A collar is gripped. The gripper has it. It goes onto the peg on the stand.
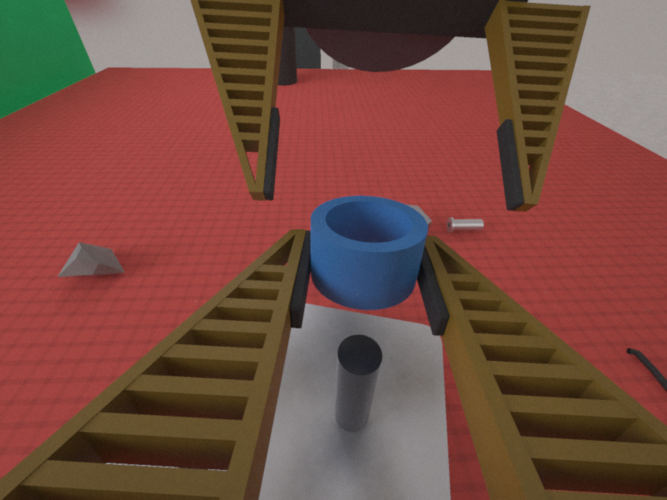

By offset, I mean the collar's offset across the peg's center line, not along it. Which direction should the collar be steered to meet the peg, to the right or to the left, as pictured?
It should be steered to the right.
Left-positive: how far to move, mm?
-2.0 mm
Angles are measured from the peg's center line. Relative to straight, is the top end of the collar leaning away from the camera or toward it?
It leans 8 degrees away from the camera.
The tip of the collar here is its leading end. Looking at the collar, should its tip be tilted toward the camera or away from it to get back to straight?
away
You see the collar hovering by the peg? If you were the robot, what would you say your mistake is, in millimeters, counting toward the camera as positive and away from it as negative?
-5.8 mm
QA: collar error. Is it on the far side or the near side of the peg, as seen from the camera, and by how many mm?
Far side, 5.8 mm
